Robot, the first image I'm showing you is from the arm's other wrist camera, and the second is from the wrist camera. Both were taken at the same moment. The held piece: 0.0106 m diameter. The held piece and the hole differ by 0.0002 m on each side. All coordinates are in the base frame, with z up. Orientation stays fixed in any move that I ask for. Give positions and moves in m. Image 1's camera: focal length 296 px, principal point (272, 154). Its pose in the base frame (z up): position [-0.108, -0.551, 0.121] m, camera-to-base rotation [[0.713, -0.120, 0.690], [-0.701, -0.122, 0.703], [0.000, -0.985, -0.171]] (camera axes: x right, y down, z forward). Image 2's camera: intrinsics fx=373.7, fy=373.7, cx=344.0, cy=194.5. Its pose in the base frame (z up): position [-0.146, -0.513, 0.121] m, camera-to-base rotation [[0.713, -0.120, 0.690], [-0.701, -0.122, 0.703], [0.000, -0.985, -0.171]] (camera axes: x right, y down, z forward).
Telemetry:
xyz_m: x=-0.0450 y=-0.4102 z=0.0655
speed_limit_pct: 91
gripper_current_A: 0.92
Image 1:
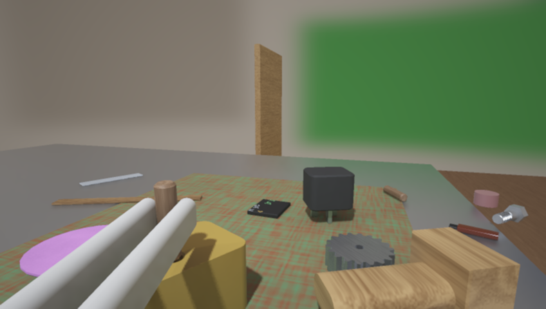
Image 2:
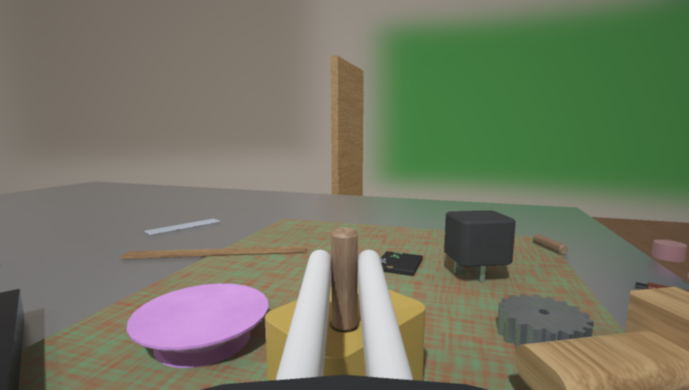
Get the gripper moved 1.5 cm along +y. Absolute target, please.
x=-0.0450 y=-0.3952 z=0.0655

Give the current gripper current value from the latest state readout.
0.92 A

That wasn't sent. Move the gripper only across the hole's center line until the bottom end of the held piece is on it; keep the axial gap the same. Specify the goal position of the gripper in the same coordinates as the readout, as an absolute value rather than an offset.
x=-0.0440 y=-0.4092 z=0.0655
